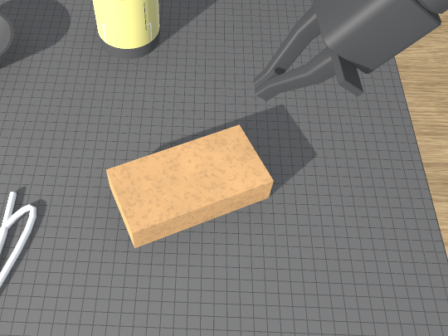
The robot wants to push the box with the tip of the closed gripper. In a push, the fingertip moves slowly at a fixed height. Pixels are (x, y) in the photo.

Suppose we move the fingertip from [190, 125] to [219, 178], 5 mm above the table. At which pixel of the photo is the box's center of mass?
[189, 184]

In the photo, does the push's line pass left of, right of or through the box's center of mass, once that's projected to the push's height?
Right of it

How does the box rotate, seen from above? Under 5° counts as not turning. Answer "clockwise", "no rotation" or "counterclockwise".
clockwise
